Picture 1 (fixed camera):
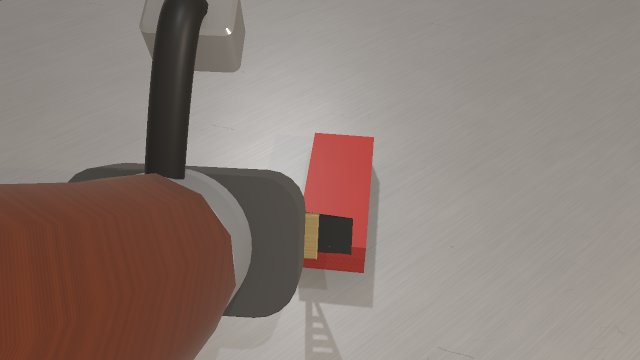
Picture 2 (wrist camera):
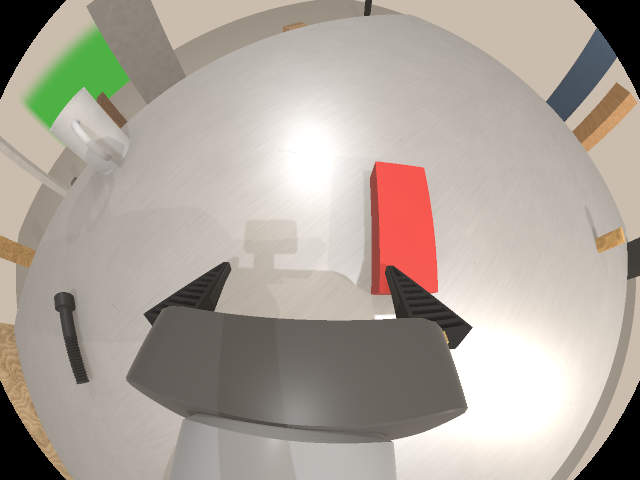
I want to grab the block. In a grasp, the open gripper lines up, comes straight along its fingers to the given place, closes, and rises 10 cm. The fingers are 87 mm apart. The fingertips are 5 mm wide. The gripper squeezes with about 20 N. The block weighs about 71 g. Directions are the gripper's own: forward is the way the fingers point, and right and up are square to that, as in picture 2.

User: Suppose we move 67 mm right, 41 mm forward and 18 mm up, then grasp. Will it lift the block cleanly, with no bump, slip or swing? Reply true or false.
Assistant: true

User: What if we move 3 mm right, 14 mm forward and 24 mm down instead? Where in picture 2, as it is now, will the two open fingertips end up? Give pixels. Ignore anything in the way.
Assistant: [249, 281] and [378, 284]

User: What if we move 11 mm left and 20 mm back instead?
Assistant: [199, 288] and [370, 296]
